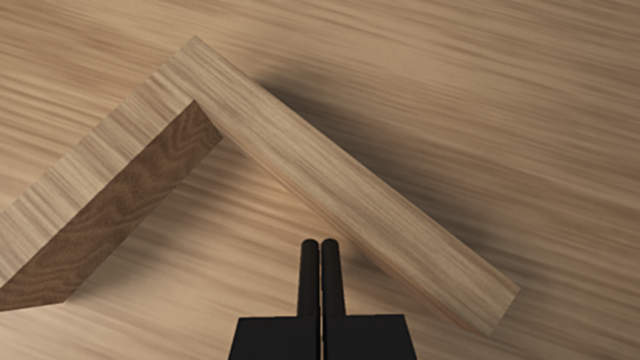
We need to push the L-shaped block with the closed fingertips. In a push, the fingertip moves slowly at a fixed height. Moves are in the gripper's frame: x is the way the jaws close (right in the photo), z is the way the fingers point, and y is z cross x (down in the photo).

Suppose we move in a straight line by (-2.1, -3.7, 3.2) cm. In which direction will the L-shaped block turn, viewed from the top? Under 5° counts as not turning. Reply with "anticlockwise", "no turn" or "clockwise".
anticlockwise

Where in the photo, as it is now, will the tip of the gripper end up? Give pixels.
(251, 101)
